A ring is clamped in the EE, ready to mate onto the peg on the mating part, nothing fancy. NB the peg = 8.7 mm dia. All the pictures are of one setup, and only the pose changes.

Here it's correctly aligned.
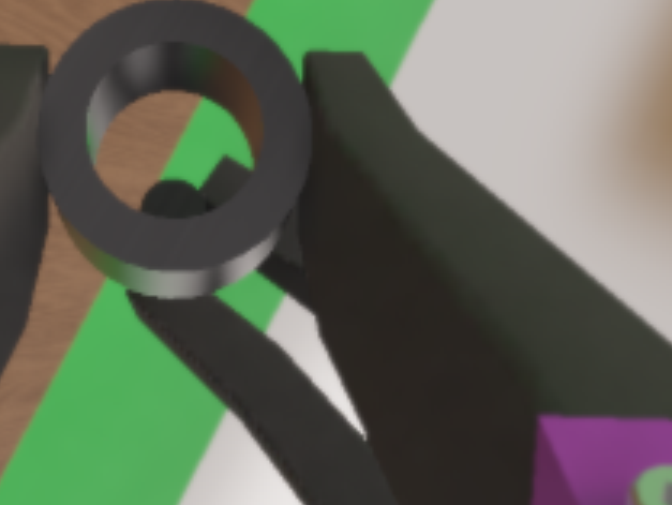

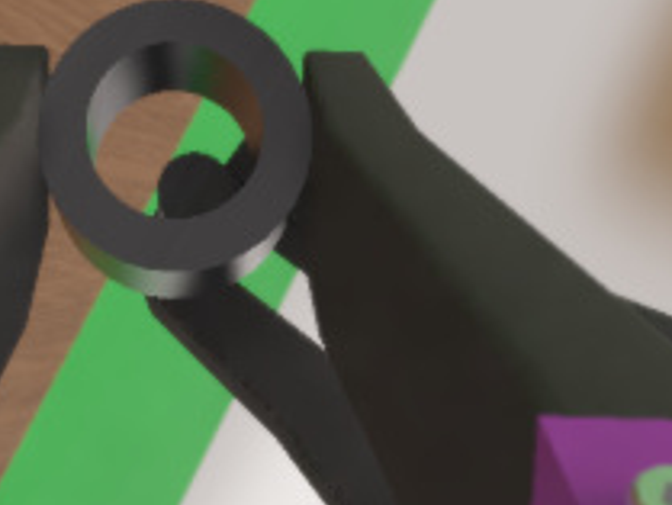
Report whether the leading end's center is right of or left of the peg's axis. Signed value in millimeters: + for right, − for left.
-2

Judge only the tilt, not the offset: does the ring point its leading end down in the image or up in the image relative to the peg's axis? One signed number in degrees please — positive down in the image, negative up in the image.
0

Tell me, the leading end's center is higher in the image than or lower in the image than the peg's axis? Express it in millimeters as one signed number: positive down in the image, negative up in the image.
-2
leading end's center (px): (173, 168)
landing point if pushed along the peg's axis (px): (173, 168)

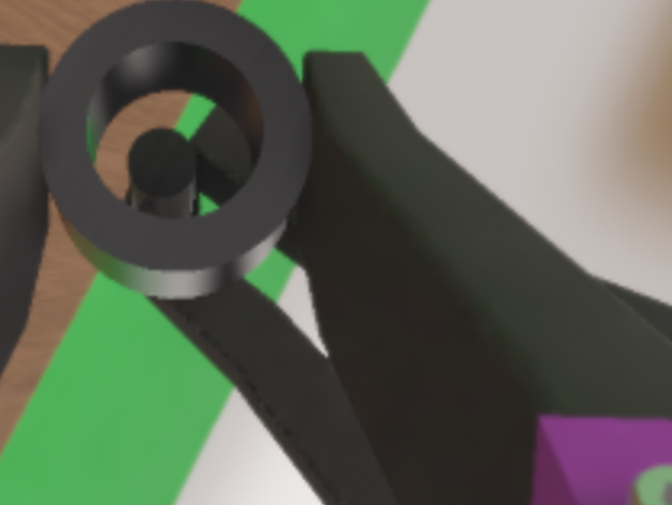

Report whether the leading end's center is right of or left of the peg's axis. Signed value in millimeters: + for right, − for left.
1

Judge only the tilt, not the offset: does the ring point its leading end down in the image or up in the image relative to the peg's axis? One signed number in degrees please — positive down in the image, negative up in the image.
0

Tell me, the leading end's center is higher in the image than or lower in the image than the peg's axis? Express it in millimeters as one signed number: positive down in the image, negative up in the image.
4
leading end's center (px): (173, 168)
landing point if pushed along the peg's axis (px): (173, 193)

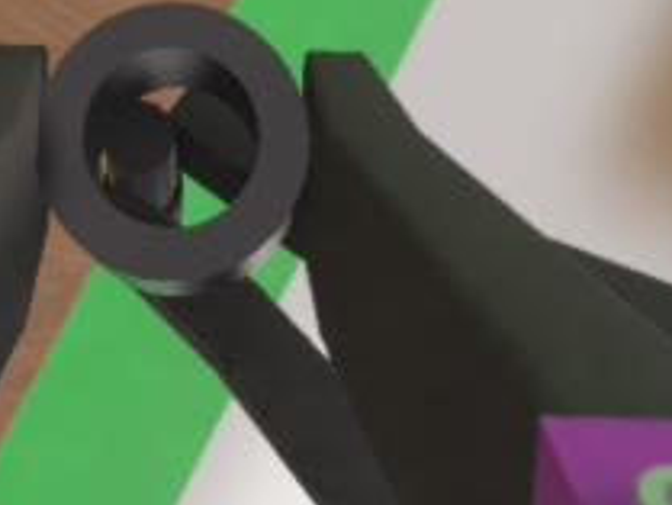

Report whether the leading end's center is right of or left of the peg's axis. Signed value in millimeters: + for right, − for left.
5

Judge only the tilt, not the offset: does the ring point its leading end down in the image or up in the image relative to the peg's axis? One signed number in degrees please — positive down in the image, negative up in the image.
-3

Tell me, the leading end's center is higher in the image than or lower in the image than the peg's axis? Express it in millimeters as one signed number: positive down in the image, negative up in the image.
4
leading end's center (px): (178, 165)
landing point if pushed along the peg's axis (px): (178, 173)

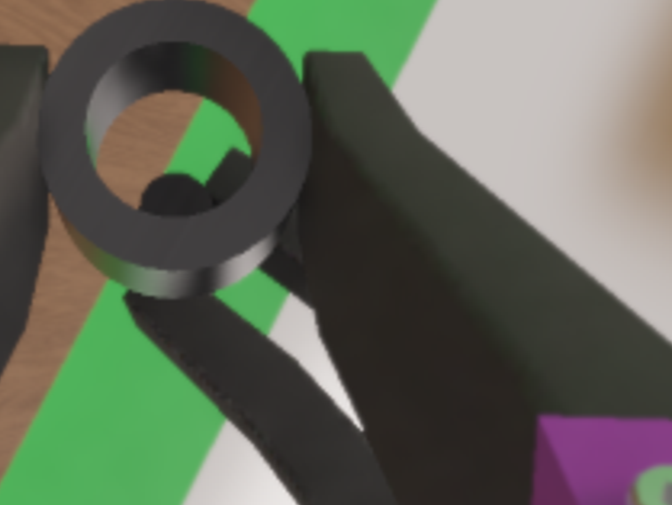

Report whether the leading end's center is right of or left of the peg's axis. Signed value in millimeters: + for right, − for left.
0

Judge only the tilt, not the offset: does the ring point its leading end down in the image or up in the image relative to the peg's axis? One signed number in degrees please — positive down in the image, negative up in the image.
0

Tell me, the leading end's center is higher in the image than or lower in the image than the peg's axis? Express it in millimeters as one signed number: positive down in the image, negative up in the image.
-3
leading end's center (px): (174, 168)
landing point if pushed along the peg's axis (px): (174, 185)
